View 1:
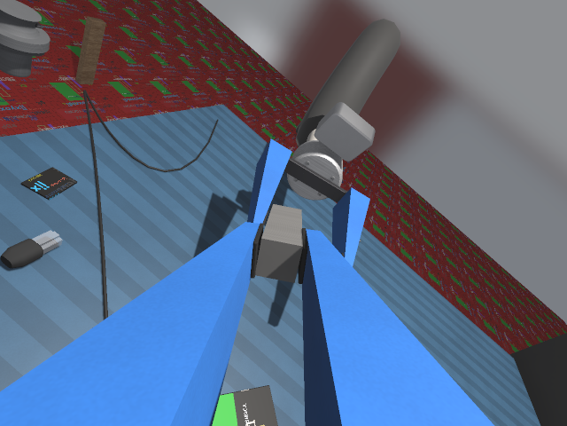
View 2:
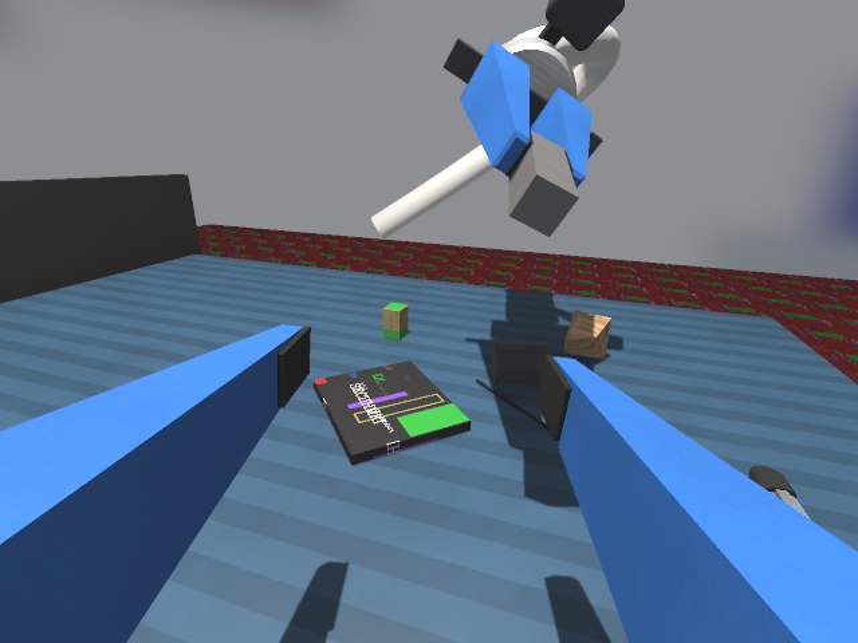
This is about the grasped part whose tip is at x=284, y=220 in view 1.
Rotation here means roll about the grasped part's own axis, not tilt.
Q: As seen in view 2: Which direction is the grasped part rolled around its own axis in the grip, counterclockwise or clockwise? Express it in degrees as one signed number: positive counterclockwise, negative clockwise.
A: 4.3

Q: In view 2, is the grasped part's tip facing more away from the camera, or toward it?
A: toward

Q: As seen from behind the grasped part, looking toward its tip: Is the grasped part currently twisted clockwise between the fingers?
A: yes

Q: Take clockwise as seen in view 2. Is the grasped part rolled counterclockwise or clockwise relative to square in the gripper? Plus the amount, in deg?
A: counterclockwise, 4.3°

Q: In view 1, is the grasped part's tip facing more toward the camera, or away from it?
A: away
